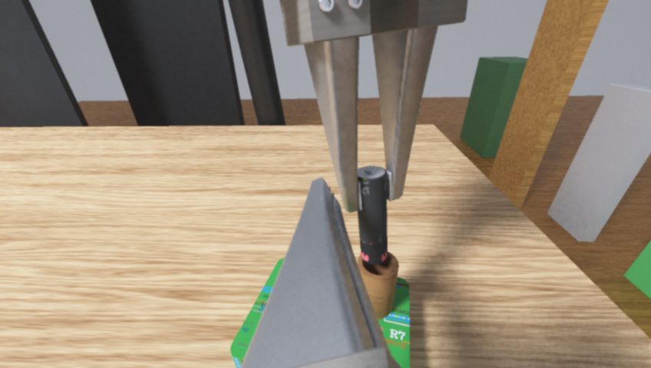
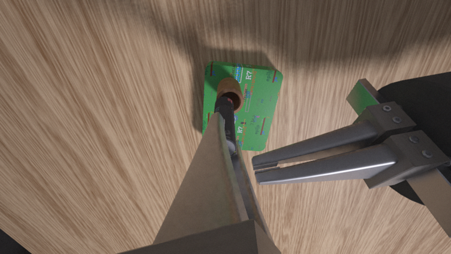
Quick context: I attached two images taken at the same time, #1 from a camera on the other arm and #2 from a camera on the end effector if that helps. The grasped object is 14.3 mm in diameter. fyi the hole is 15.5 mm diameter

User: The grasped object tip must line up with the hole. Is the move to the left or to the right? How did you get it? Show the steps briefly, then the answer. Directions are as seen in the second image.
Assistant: Leading end at (224,104), hole at (229,101)
Gap along the axis ≈ 0.8 mm
Pushed straight in, it lands at (224,104)
Its miss has a component of 5.9 px to the left
Scale that way ≈ 1.3 px/mm
Offset = 5.9 / 1.3 = 4.5 mm
So: right
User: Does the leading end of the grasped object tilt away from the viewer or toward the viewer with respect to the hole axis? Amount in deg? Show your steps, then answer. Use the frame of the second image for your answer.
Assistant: If it were straight, the grasped object would be seen about 22° from end-on
It's seen about 28° from end-on
Its back end leans 28 - 22 = 6° away from the viewer, so its leading end points toward the viewer
So: 6 degrees toward
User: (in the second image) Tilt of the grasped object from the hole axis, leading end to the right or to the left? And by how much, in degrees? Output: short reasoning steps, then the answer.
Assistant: Leading end at (224,104)
10 mm back along its center line: (223,111)
If it were straight, that would be at (224,110)
The difference has a component of 0.2 px to the left
At about 1.39 px/mm, that's 0.2 / 1.39 = 0.1 mm
Its back end leans asin(0.1 / 10) = 1° that way, so its leading end points to the right
So: 1 degree right
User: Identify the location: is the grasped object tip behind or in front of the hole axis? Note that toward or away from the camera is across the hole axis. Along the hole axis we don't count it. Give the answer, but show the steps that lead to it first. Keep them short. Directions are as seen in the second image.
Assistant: The second image: leading end at (224,104), hole at (229,101)
The first image: leading end at (374,255), hole at (378,262)
Let g be the gap along the axis, d the offset away from the second image's camera, and s the offset to the right in the second image
s ≈ -4.5 mm
In the second image it looks 1.9 mm out along the axis: 0.36 g + 0.93 d + 0.04 s = 1.9
In the first image it looks 3.6 mm out along the axis: 0.71 g - 0.09 d - 0.7 s = 3.6
Solving: g = 0.9 mm, d = 1.9 mm
So: behind
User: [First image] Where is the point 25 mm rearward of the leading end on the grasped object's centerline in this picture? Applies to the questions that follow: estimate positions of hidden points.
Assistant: (372,217)
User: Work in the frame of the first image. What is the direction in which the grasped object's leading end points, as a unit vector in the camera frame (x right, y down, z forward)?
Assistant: [0.12, 0.87, 0.48]
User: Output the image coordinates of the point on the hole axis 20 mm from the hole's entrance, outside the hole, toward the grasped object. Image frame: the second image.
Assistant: (230,112)
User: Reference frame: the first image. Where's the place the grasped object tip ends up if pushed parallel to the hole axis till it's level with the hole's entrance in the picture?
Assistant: (374,256)
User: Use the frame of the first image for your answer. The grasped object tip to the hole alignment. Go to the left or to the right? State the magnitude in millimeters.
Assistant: 2.5 mm right
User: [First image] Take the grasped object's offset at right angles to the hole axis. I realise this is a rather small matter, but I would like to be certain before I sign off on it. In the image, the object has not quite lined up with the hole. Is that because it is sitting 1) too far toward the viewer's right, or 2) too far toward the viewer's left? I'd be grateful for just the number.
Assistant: 2
